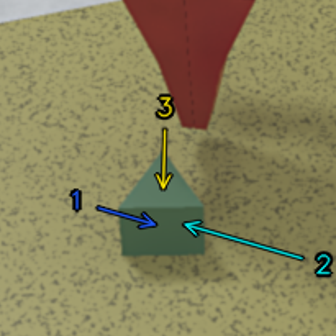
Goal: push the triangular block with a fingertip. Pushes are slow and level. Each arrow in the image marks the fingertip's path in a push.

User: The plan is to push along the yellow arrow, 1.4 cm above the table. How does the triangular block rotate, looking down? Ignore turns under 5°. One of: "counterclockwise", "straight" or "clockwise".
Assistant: straight
